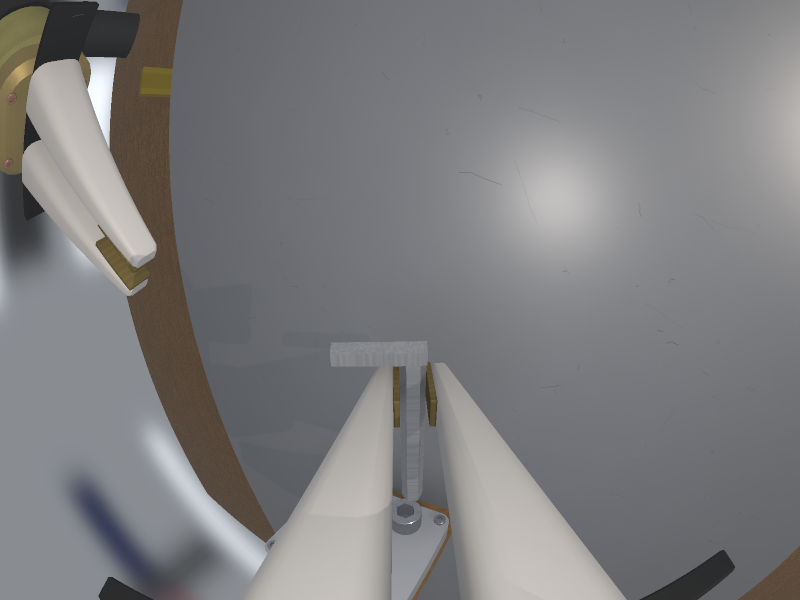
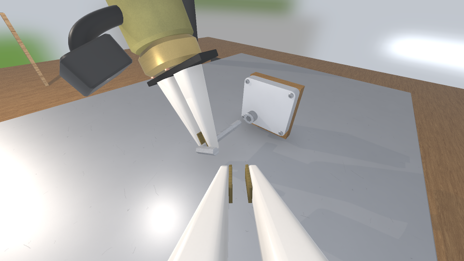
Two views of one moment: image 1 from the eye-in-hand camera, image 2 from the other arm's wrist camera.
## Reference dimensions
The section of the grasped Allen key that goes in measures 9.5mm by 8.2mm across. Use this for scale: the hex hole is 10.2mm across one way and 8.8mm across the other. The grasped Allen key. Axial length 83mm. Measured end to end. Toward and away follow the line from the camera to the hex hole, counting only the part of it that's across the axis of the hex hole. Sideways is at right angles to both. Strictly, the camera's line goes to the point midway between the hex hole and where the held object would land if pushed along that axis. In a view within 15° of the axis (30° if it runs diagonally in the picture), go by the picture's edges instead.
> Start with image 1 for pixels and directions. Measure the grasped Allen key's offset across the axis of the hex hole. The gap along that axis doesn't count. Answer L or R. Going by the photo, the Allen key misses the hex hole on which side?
R
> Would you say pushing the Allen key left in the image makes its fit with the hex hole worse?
No
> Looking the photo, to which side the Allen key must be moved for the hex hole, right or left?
Left
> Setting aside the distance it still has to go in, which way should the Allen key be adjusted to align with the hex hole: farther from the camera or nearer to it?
Farther
